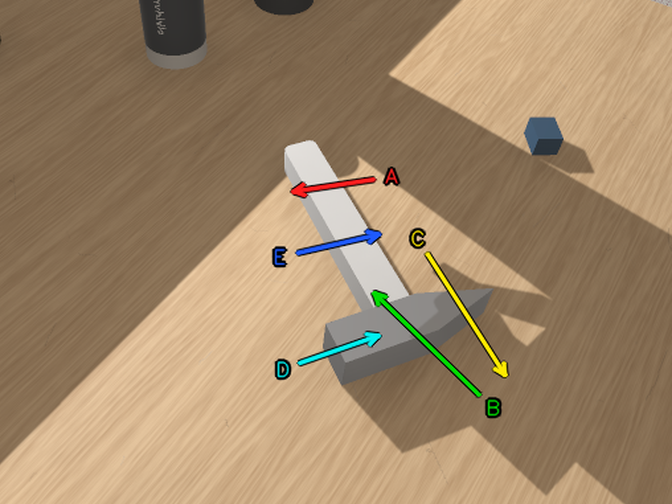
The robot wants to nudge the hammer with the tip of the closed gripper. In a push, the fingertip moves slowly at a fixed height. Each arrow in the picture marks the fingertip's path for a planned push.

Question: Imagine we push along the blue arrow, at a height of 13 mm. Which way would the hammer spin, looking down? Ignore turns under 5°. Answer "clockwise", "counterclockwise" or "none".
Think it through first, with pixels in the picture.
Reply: The push goes from [298, 252] to [378, 234].
In the picture, it goes mostly right.
The center of mass is at [392, 321].
The push's line passes above the center of mass.
Pushing right, above the center of mass, turns it clockwise.
Answer: clockwise
